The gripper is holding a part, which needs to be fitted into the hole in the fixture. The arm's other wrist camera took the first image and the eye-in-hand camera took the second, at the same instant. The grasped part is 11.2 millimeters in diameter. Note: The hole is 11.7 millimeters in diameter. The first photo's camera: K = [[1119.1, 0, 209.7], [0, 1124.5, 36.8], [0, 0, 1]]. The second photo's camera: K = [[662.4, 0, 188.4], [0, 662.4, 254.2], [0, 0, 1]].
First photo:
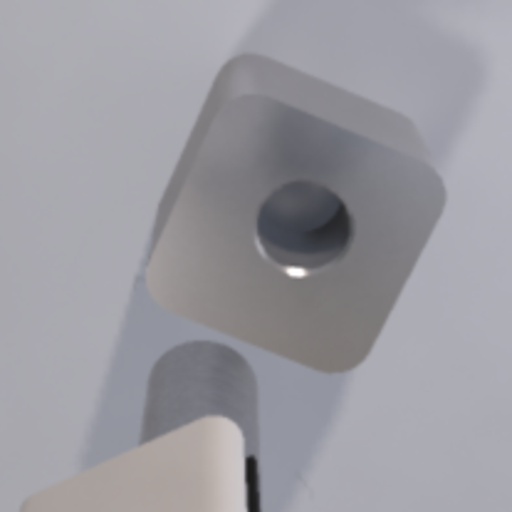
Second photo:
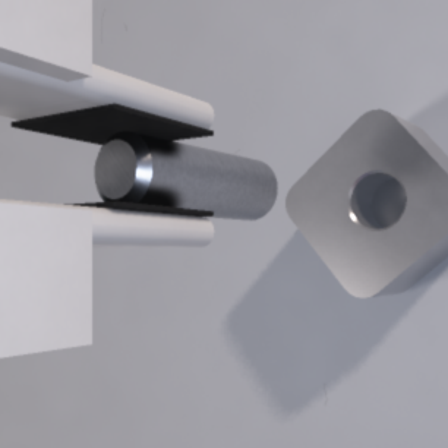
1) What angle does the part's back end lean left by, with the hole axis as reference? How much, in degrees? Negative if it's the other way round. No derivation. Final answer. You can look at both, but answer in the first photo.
0.0
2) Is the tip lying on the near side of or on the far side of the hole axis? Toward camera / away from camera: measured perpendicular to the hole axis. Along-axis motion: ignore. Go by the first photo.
Far side
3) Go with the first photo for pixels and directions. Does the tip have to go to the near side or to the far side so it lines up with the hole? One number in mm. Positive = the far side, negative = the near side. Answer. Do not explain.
-5
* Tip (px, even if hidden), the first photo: (202, 382)
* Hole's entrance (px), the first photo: (303, 228)
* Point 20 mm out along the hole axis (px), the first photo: (314, 306)
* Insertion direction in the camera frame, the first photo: [0.02, -0.25, 0.97]
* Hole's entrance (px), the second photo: (376, 200)
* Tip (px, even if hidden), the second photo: (255, 190)
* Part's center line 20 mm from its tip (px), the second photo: (190, 180)
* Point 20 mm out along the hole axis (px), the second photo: (334, 193)
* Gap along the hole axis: 27 mm
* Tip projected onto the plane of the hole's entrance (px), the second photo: (319, 200)
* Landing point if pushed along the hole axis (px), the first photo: (209, 265)
